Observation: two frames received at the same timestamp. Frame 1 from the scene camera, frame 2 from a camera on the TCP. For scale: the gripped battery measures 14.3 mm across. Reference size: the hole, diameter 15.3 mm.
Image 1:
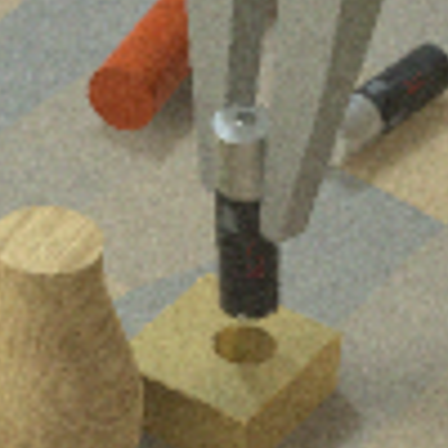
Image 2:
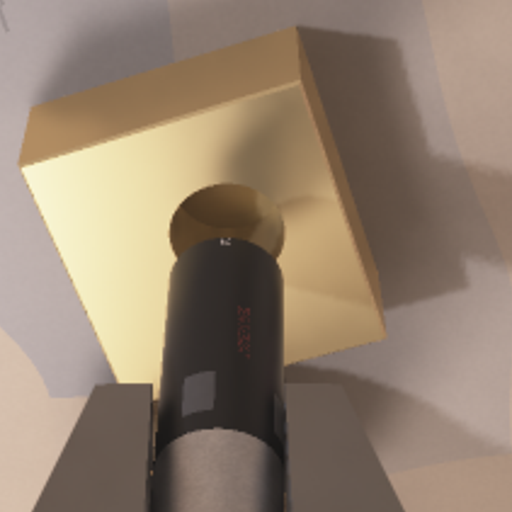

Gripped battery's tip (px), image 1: [249, 301]
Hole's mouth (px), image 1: [244, 344]
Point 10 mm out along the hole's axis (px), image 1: [247, 310]
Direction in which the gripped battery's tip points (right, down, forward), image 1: [-0.01, 0.72, 0.69]
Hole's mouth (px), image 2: [227, 234]
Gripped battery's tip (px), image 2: [226, 282]
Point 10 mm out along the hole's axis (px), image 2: [227, 275]
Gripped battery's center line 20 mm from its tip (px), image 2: [222, 388]
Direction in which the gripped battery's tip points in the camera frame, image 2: [0.03, -0.63, 0.77]
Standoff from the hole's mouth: 12.3 mm
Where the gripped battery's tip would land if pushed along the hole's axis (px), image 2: [226, 231]
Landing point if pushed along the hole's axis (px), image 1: [246, 343]
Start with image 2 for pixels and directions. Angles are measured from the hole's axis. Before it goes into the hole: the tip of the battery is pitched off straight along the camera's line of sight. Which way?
Toward the lens
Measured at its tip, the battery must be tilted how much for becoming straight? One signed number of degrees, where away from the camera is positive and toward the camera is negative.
+4.9°
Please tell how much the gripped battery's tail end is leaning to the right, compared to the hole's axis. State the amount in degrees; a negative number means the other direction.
-1.2
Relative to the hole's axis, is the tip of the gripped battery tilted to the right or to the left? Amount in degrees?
1.2° right
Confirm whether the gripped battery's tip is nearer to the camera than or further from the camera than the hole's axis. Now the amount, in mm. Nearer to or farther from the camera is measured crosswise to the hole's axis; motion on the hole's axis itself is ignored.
0.5 mm nearer
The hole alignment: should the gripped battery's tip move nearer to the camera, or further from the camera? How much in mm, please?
0.5 mm further
